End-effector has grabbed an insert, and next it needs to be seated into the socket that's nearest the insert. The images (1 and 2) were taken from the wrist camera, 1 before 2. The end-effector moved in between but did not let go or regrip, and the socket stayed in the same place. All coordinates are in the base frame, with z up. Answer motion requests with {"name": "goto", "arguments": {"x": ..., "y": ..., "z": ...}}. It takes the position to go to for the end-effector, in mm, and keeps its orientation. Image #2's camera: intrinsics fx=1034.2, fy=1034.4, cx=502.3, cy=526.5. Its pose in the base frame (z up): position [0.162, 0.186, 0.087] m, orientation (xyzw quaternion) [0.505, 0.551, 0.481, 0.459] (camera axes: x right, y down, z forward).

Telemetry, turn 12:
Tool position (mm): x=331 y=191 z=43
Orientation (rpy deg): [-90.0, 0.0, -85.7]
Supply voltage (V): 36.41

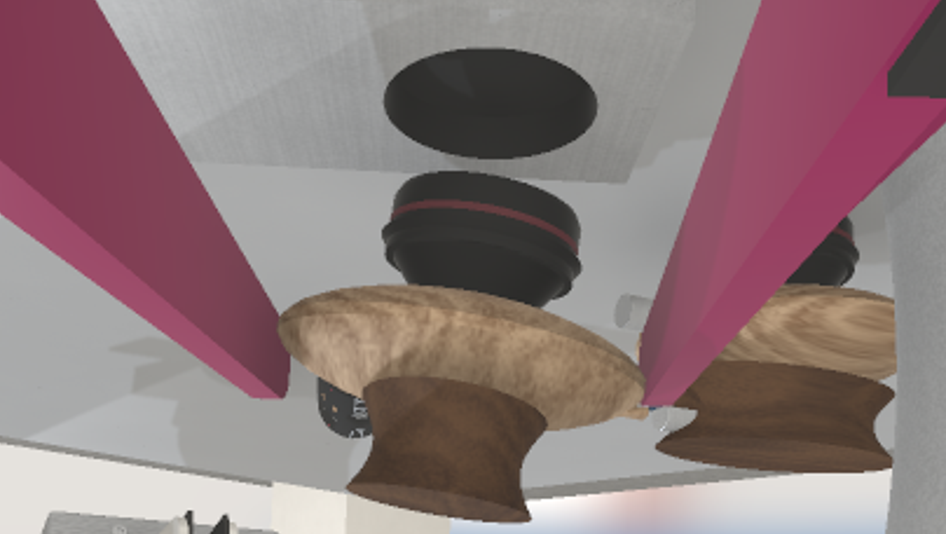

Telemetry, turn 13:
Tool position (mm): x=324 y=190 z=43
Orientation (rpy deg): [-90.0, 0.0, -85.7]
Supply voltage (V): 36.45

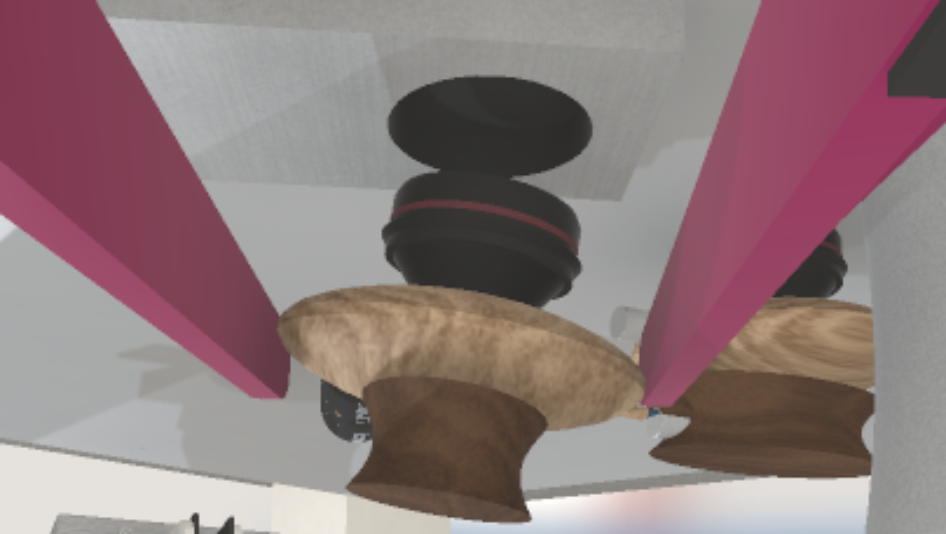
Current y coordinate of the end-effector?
190 mm
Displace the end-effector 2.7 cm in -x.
{"name": "goto", "arguments": {"x": 297, "y": 190, "z": 43}}
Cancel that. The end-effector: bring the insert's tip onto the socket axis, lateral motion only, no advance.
{"name": "goto", "arguments": {"x": 317, "y": 190, "z": 43}}
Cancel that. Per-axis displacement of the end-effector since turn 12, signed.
x=-7 y=-1 z=0
